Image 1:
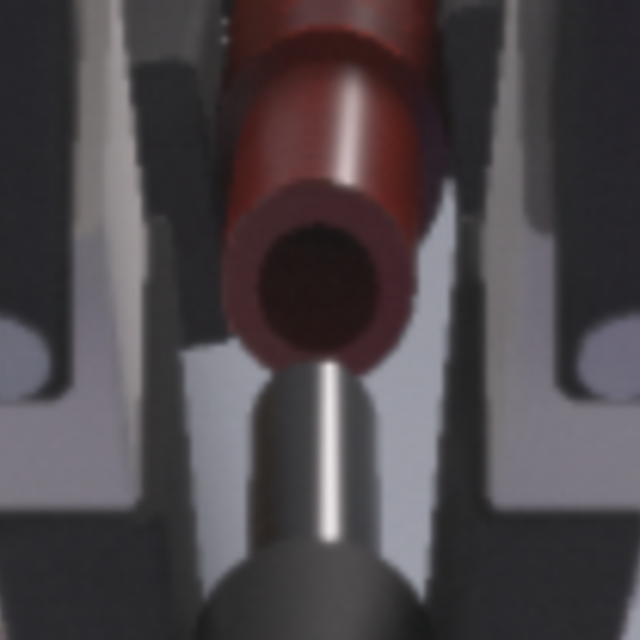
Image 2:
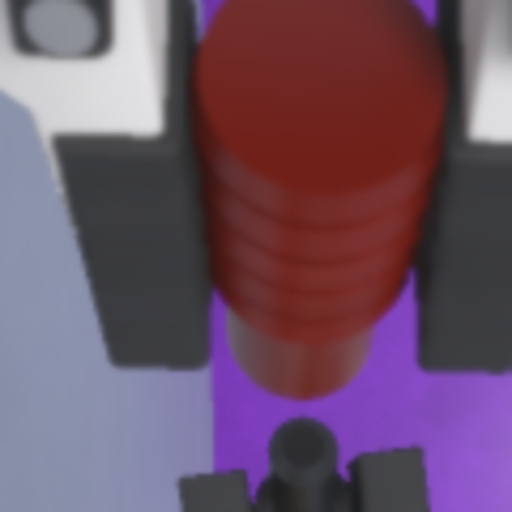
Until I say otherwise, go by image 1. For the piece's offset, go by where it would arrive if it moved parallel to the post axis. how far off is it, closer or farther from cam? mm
farther, 4 mm
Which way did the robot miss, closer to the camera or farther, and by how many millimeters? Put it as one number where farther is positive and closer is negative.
+4 mm
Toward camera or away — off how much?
4 mm away from the camera.
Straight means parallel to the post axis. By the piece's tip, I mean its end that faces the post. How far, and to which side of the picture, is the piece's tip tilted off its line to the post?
3° to the left
